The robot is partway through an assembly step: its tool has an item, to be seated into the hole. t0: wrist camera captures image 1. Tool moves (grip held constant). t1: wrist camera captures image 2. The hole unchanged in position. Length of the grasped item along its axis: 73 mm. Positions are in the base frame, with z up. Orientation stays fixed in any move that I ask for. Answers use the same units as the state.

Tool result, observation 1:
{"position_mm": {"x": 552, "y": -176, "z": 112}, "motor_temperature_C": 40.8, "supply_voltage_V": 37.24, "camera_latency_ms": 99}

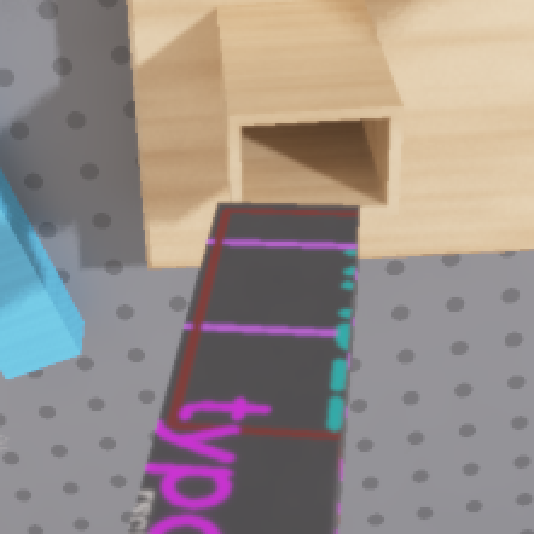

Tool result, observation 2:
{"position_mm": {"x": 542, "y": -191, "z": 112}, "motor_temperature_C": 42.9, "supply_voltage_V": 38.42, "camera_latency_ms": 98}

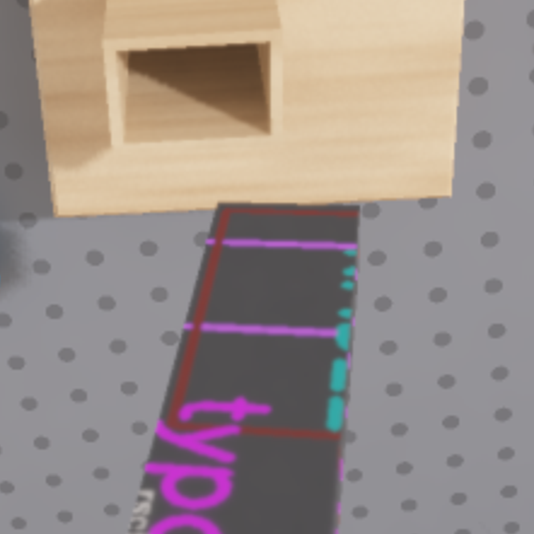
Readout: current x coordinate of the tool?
542
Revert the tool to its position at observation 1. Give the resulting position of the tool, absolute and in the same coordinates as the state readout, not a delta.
{"x": 552, "y": -176, "z": 112}
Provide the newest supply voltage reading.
38.42 V
